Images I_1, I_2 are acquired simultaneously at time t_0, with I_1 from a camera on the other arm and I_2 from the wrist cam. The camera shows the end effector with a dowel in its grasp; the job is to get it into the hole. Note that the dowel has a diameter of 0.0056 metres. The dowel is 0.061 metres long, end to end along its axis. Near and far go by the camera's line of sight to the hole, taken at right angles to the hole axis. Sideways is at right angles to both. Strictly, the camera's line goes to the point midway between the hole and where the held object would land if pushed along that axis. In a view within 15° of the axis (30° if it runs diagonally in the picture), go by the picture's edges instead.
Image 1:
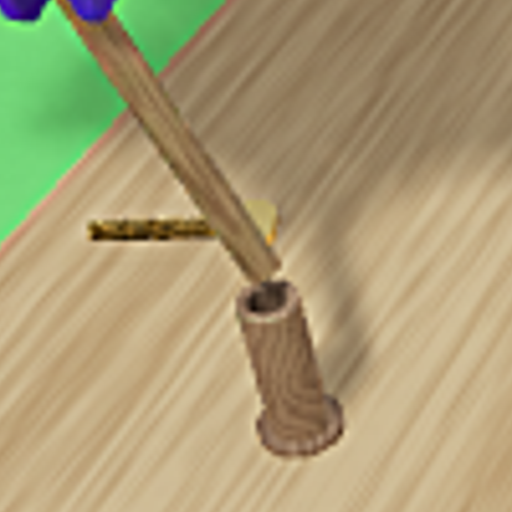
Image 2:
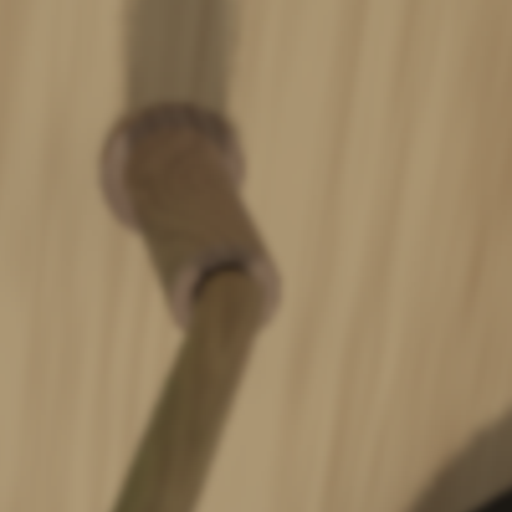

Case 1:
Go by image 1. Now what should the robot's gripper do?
Tilt the dowel's back end 17° right and 12° to the near side, pivoting on its leading end. Shift the dowel 1 mm left and 1 mm to the near side. Then slide it straight in.
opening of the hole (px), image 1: (266, 298)
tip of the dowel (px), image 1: (264, 271)
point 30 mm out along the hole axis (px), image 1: (221, 133)
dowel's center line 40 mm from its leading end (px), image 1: (109, 43)
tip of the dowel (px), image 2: (234, 301)
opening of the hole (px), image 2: (226, 297)
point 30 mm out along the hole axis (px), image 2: (304, 480)
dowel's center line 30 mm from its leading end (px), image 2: (163, 487)
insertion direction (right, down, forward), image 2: [-0.14, -0.55, 0.82]
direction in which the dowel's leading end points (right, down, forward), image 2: [0.22, -0.54, 0.81]
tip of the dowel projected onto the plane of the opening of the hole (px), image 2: (225, 281)
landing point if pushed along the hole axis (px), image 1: (270, 291)
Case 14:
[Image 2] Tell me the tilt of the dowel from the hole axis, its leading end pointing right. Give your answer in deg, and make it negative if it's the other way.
19
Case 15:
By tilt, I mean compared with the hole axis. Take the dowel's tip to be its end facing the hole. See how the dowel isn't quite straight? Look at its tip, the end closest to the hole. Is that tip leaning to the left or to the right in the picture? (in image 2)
Right
